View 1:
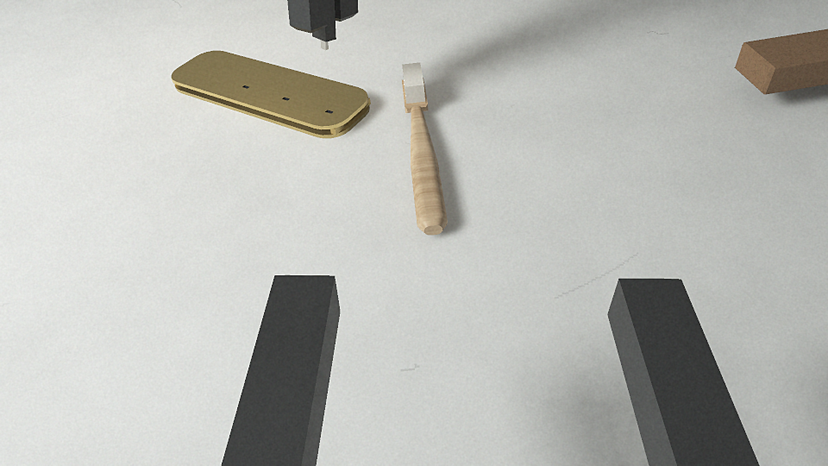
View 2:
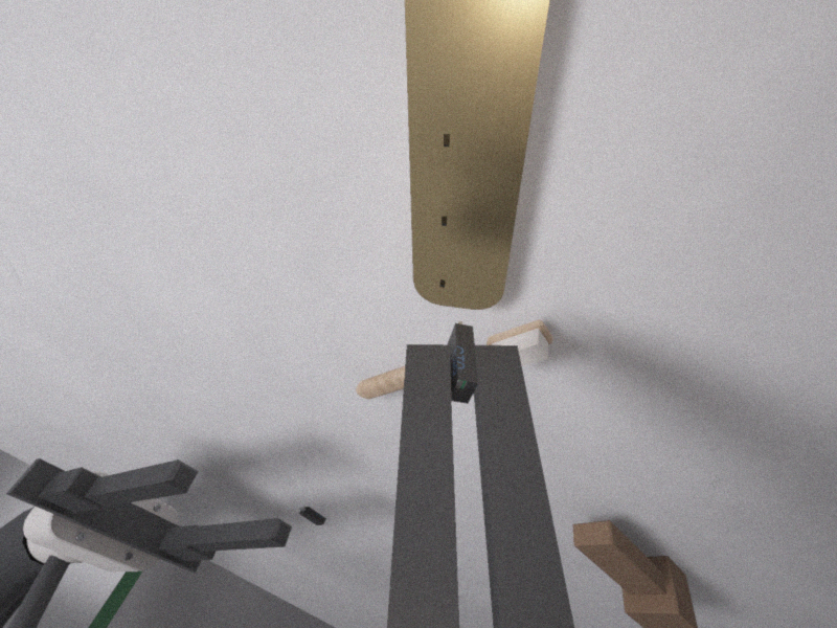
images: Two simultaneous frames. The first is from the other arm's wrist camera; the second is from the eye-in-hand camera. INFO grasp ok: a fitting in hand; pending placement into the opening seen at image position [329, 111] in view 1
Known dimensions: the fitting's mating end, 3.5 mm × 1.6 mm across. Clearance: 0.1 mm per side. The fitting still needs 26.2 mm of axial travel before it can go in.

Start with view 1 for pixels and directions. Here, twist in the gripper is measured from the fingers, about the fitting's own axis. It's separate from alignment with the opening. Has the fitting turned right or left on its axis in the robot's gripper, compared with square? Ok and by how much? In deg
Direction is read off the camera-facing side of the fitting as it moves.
Can't tell exactly from this view: somewhere between 25 deg left and 7 deg right. A closer look or another angle would help.

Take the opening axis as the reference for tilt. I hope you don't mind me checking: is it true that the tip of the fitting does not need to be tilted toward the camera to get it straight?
Yes

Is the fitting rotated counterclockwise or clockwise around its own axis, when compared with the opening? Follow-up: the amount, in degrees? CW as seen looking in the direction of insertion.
Can't tell exactly from this view: probably between 37 deg clockwise and 5 deg clockwise. I'd look again from closer, or from another side.

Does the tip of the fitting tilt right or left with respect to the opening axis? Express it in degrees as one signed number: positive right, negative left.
-8

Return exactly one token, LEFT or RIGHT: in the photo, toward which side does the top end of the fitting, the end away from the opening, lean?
RIGHT

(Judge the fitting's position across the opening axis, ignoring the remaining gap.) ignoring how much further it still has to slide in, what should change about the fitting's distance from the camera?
make it closer

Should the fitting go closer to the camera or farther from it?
Closer
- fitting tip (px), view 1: (324, 49)
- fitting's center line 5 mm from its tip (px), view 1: (324, 38)
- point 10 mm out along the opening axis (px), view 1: (325, 93)
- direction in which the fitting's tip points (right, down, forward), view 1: [-0.03, 0.81, 0.59]
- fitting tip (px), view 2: (459, 324)
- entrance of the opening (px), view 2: (442, 283)
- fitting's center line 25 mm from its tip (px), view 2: (462, 384)
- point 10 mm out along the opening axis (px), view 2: (437, 299)
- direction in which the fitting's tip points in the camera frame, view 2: [0.03, -0.67, 0.74]
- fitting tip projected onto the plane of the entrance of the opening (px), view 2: (469, 278)
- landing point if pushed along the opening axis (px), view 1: (335, 98)
